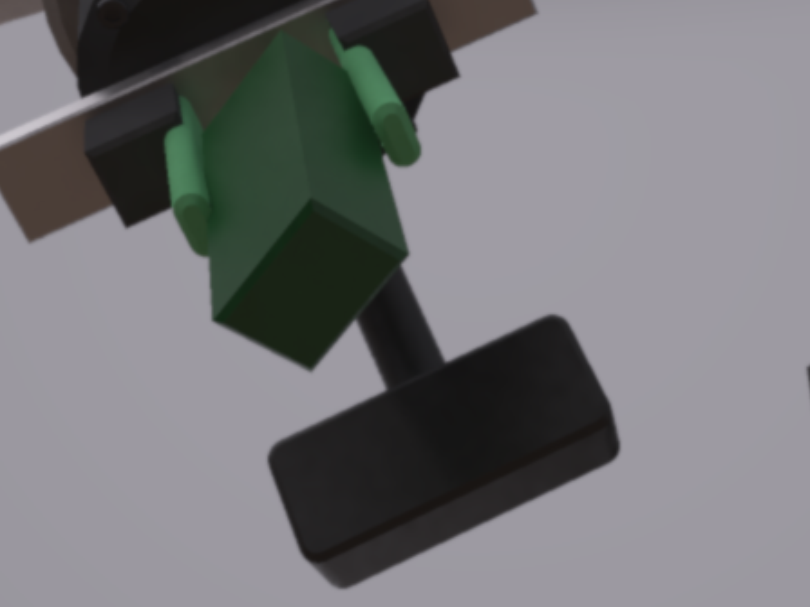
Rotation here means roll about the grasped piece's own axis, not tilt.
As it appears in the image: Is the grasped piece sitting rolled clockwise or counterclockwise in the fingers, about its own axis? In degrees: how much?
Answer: 32° counterclockwise

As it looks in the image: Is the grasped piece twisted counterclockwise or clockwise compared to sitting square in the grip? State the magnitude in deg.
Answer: 32° counterclockwise

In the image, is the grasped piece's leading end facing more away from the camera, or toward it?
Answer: toward

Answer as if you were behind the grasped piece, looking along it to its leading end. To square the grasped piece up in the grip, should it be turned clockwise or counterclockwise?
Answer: counterclockwise
